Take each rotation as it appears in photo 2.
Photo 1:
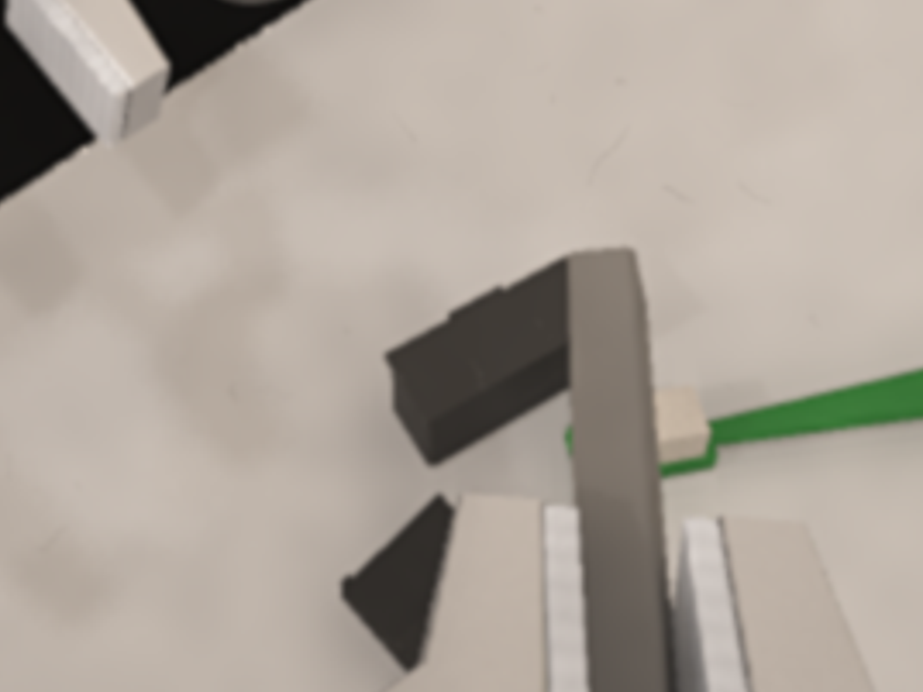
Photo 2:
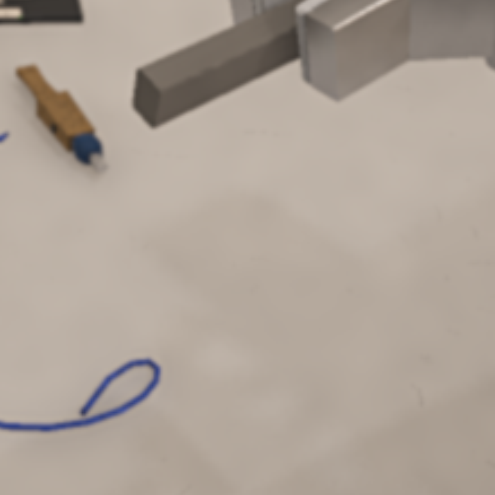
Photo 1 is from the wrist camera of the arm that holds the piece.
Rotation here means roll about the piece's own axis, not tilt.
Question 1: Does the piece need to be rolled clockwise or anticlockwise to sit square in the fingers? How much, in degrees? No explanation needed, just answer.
Anticlockwise, 14 degrees

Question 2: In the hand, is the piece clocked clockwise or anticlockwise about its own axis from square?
Clockwise

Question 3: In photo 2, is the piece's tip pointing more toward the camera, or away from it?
Toward
